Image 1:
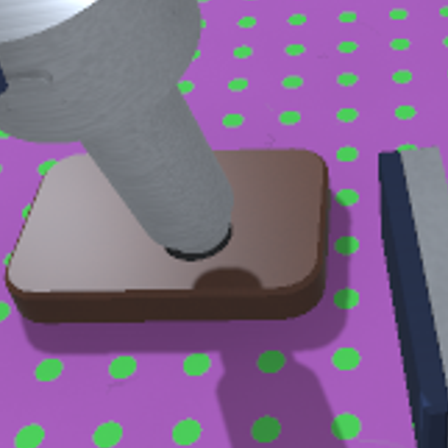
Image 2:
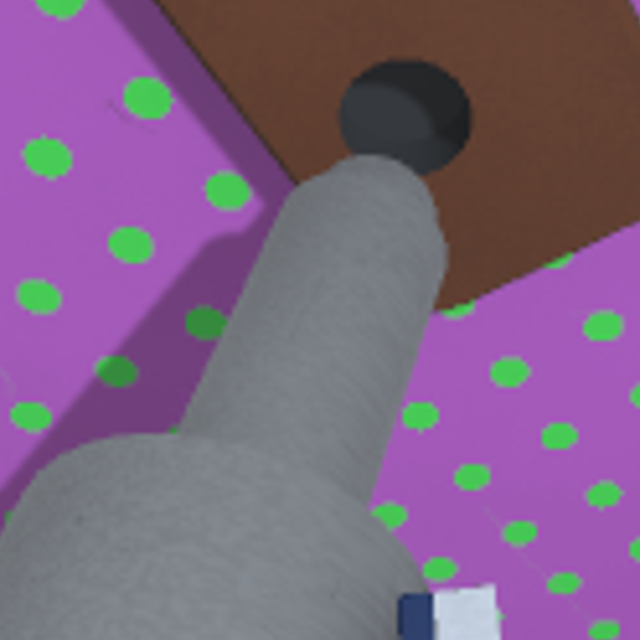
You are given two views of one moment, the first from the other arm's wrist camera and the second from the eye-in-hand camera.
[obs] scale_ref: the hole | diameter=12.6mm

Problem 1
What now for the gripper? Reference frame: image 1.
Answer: Tilt the gripped part's tail end 10° to the right and 11° further from the camera, pivoting on its leading end. Move the gripped part 1 mm to the left and 5 mm further from the camera. Then push it straight in.
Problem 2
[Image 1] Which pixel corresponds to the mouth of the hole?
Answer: (197, 234)
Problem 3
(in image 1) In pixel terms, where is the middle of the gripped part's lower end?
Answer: (199, 225)
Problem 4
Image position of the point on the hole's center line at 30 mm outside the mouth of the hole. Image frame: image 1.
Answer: (164, 104)
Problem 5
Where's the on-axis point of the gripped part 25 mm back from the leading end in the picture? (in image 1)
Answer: (148, 143)
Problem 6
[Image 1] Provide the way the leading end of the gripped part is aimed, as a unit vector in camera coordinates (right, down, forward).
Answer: [0.17, 0.57, 0.81]
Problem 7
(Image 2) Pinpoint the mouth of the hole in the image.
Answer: (406, 119)
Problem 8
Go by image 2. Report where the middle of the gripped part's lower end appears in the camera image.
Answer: (378, 203)
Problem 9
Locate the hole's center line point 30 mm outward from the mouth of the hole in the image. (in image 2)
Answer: (421, 319)
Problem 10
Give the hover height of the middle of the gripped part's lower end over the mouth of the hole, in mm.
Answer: 7
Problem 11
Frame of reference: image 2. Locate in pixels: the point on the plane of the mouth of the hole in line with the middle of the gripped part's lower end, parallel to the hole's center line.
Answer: (376, 161)
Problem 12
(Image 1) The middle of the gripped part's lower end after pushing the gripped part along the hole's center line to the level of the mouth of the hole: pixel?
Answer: (206, 254)
